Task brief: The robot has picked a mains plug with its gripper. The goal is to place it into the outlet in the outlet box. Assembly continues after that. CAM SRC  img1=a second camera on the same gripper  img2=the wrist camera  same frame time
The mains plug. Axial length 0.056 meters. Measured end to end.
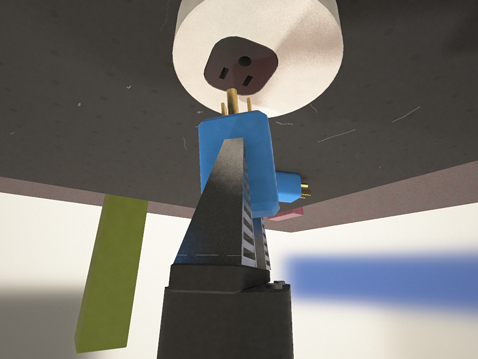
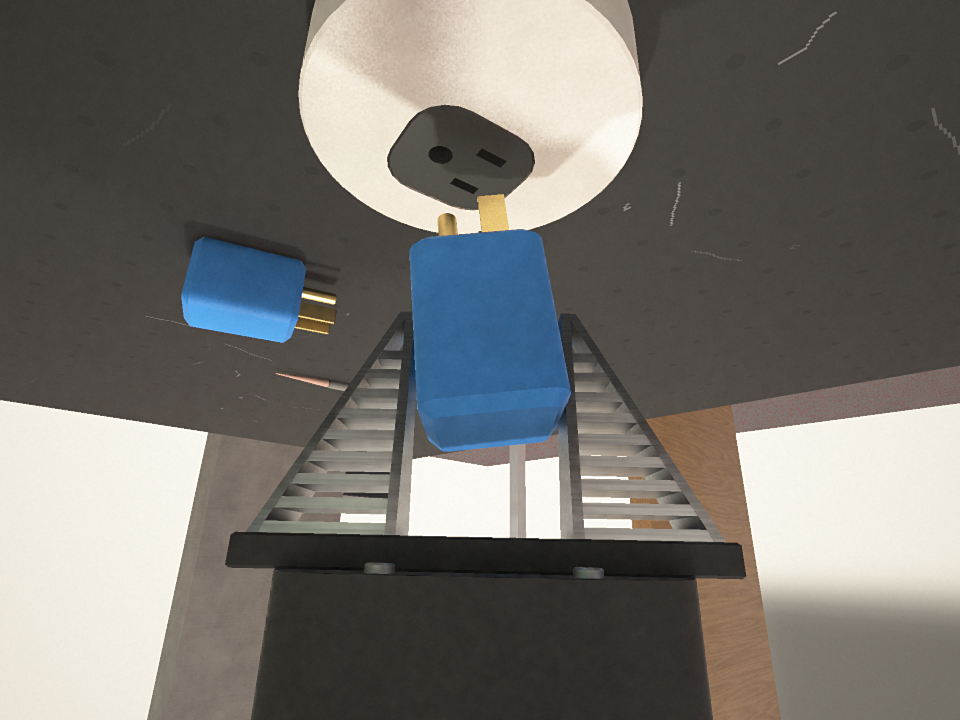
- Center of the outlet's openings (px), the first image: (239, 70)
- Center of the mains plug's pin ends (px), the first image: (234, 97)
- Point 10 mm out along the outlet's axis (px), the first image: (239, 87)
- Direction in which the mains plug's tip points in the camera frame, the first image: [-0.08, -0.96, 0.25]
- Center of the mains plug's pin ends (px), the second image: (469, 216)
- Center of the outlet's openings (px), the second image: (460, 164)
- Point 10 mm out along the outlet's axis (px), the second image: (459, 196)
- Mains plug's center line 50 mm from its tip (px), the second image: (491, 402)
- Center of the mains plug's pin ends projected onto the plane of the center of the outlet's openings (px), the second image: (471, 173)
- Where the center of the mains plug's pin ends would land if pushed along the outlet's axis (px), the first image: (235, 75)

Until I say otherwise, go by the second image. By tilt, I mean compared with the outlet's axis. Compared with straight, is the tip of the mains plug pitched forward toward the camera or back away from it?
The tip is pitched back away from the camera.

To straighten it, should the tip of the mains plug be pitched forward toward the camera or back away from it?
The tip should be pitched forward toward the camera.

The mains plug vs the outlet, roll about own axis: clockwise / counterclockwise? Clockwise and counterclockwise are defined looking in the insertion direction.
Counterclockwise

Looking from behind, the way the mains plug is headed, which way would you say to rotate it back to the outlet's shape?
Clockwise.

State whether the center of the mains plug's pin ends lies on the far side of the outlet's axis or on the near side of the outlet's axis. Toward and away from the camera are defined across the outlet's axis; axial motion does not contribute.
Far side

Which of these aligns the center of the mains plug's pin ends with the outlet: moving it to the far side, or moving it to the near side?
Near side

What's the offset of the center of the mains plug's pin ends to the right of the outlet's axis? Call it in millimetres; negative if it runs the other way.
2.8

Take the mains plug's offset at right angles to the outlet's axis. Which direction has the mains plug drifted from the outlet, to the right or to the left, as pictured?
It has drifted to the right.

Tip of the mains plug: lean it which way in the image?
Right

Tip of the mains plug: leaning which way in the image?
Left
